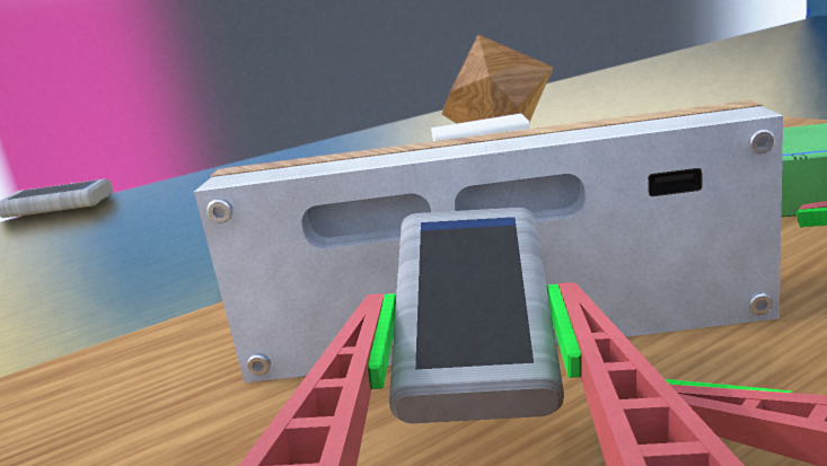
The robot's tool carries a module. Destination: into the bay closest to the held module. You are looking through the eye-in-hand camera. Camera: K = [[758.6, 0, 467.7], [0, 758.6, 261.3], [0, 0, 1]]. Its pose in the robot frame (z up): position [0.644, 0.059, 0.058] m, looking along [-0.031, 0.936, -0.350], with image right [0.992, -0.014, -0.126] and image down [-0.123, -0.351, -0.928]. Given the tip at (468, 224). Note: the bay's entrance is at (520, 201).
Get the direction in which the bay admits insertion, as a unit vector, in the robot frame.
[0.00, 1.00, 0.00]
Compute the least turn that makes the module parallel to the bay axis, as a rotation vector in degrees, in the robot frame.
[-18, 0, 2]
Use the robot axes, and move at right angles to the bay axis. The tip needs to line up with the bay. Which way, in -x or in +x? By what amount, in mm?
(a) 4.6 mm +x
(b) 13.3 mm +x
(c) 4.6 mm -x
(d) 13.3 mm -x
b
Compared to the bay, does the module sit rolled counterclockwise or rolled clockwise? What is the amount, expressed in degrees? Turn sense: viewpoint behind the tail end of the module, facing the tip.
3.9 degrees clockwise
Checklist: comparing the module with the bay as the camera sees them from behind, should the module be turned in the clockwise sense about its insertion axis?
No
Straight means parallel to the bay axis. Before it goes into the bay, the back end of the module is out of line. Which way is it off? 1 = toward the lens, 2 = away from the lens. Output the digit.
2
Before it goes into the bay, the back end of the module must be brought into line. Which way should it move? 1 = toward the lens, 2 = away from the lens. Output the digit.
1
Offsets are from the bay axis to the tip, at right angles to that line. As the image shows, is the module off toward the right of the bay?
No
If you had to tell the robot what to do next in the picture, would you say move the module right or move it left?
I'd say move it right.
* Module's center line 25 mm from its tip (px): (471, 294)
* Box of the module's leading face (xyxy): [406, 209, 529, 239]
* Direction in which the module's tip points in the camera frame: [-0.03, -0.63, 0.78]
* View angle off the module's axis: 36.0 degrees
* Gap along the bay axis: 12.9 mm
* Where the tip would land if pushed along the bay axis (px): (467, 209)
